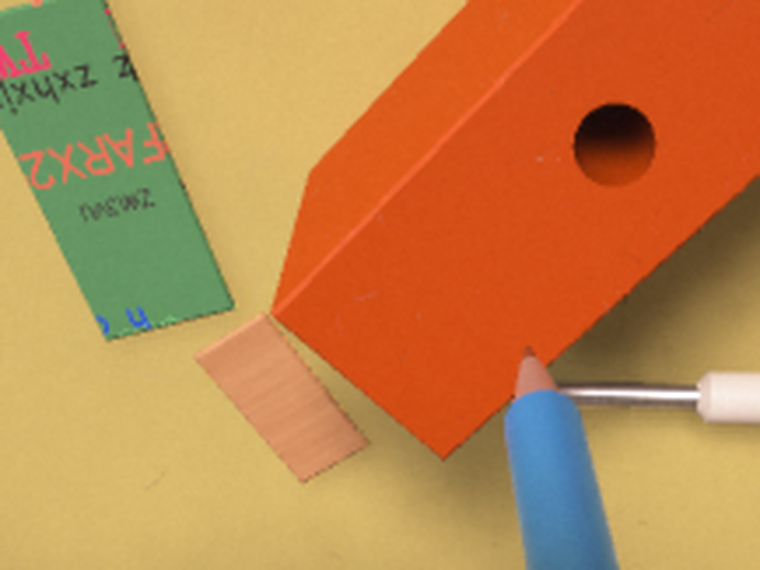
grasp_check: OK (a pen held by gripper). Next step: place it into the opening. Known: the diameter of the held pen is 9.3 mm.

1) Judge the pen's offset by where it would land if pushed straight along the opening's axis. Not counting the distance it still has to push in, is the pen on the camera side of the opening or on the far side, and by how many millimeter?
On the far side, 20.7 mm.
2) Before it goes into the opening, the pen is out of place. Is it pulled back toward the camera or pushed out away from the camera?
Pushed out
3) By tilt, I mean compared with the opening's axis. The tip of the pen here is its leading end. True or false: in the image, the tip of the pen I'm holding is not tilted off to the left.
False
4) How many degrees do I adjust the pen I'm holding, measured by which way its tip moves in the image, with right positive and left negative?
3°
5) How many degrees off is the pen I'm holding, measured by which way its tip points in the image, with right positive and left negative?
-3°
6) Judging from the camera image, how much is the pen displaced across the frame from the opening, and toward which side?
15.0 mm toward the left
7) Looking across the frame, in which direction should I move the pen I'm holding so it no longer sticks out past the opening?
To the right.
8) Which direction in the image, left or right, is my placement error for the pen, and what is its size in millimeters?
Left, 15.0 mm
